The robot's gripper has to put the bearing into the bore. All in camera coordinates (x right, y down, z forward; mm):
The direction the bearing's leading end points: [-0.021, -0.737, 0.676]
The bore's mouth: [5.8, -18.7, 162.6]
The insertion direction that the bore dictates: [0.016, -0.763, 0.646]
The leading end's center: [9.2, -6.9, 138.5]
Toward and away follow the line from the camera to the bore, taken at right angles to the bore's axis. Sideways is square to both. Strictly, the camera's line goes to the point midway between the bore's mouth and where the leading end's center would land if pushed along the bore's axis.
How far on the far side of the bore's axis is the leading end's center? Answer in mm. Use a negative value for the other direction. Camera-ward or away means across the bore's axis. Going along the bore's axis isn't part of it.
-10.5

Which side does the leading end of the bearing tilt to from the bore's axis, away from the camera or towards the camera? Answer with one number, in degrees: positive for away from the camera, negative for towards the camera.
2

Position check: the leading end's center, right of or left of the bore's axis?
right
